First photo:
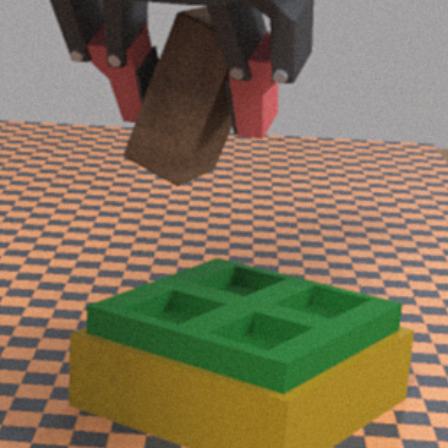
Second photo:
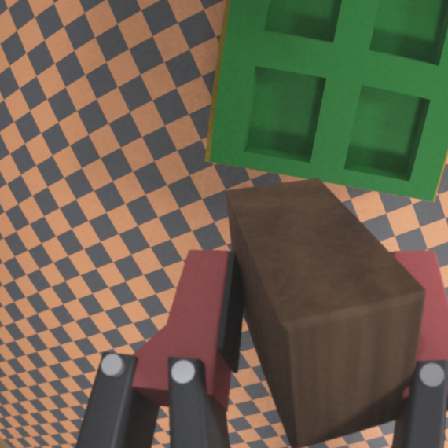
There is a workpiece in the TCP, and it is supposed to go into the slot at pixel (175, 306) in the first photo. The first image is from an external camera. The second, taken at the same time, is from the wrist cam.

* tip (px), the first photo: (168, 164)
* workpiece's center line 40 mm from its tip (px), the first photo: (208, 65)
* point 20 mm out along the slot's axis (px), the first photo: (178, 258)
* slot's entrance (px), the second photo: (283, 115)
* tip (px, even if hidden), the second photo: (275, 237)
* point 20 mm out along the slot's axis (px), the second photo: (277, 127)
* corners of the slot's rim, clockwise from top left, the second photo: (255, 65), (326, 78), (310, 163), (242, 151)
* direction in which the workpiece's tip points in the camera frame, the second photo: [-0.34, -0.39, 0.86]
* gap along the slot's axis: 61.4 mm
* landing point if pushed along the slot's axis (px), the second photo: (292, 164)
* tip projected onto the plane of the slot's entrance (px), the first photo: (161, 321)

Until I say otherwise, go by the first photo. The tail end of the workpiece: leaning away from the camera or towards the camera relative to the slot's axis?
towards

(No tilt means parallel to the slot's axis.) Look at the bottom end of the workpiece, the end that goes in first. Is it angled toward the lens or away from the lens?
away

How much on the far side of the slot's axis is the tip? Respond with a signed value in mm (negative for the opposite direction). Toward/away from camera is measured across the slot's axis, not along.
-19.3

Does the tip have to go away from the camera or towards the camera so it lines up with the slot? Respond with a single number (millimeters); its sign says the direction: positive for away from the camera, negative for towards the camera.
19.3

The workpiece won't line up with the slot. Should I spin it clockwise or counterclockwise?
Spin it 11° clockwise.

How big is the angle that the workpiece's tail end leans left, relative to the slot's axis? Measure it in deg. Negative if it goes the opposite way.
-18

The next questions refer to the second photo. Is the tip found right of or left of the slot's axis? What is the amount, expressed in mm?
right, 9.3 mm

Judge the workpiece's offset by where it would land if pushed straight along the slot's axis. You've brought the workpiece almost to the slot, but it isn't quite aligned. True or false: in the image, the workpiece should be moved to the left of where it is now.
True
